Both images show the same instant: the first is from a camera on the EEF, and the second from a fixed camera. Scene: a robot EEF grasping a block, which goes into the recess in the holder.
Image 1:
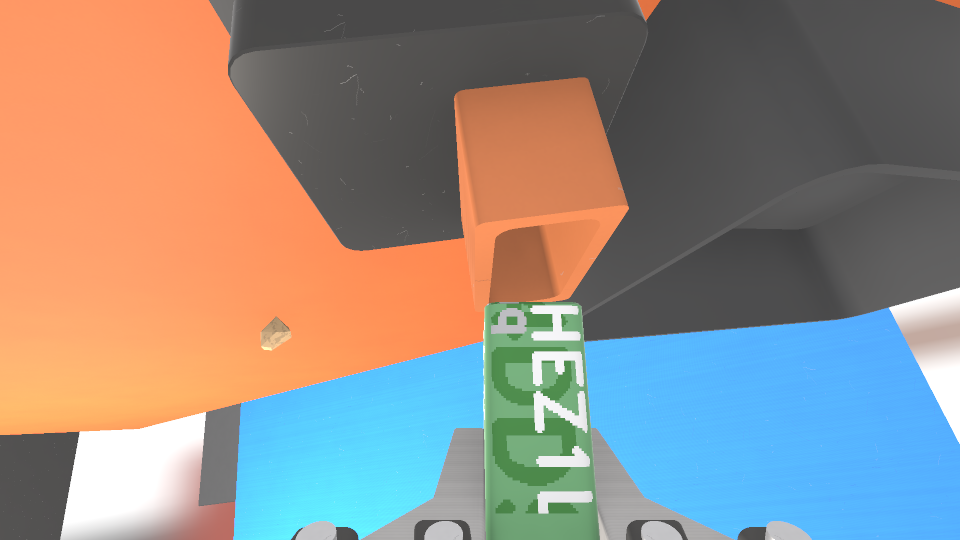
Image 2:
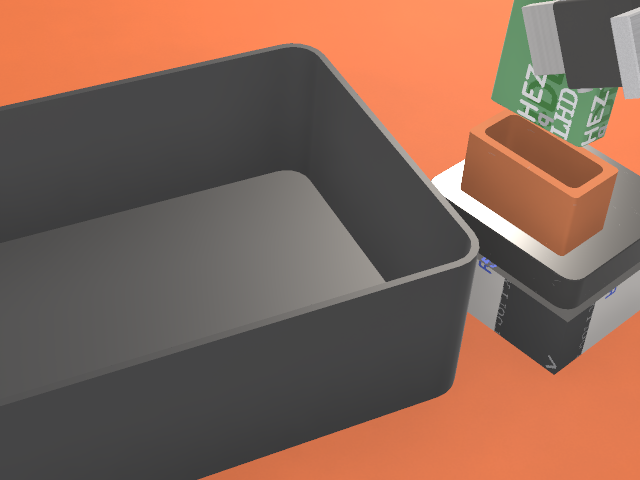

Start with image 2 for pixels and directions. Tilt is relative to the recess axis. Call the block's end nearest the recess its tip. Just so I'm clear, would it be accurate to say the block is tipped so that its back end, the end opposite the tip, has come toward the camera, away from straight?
No
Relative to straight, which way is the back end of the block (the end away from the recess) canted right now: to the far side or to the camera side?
Far side
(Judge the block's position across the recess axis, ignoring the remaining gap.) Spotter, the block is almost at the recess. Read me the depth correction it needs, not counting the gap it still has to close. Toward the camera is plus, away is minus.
+5.2 mm
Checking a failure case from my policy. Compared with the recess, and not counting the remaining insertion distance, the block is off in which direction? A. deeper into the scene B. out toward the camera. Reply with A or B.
A
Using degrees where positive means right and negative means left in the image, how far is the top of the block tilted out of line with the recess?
2.3°
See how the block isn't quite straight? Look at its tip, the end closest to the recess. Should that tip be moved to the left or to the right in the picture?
Right
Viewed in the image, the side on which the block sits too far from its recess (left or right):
Left
